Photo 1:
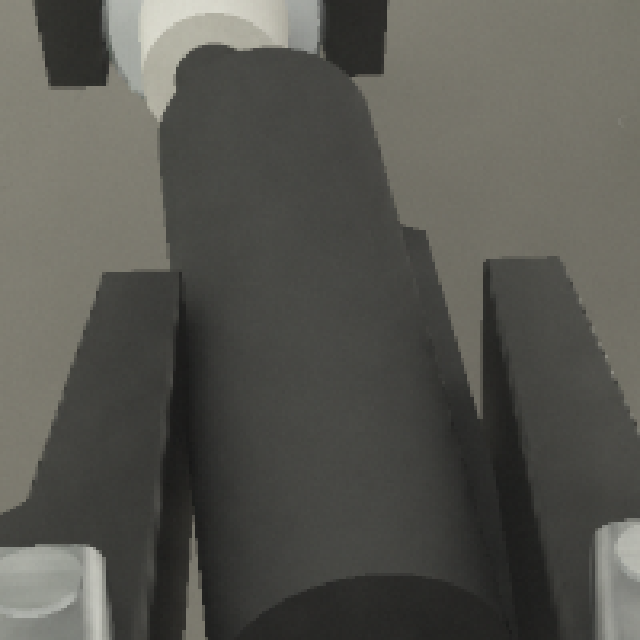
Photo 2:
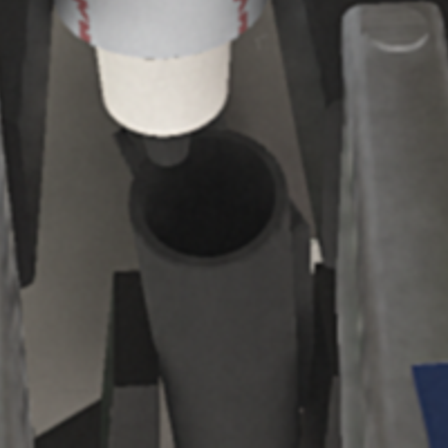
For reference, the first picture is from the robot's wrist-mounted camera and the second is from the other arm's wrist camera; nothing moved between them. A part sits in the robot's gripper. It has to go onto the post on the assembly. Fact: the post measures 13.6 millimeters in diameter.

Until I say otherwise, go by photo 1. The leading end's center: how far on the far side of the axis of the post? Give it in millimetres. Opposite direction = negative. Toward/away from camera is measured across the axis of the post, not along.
-1.1
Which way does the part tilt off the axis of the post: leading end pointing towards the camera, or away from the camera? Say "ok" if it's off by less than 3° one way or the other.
Towards
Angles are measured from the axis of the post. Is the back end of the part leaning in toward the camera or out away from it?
away
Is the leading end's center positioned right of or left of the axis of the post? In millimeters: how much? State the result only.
4.0 mm right
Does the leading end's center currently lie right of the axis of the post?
Yes
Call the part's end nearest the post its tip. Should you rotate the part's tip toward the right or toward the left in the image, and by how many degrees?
Toward the right, 4°
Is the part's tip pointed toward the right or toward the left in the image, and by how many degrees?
Toward the left, 4°
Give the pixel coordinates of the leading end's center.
(265, 137)
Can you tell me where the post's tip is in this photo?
(214, 121)
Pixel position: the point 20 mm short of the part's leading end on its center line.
(294, 296)
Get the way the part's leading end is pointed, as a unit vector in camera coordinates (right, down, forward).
[-0.17, -0.59, 0.79]
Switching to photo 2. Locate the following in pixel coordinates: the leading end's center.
(208, 194)
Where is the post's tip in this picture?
(167, 150)
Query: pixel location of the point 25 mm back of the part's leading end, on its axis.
(222, 316)
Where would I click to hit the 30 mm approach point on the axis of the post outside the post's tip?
(174, 340)
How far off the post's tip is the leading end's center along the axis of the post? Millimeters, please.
5.6 mm
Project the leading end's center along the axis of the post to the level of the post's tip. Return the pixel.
(207, 155)
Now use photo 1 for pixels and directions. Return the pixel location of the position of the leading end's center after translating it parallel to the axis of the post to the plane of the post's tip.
(263, 108)
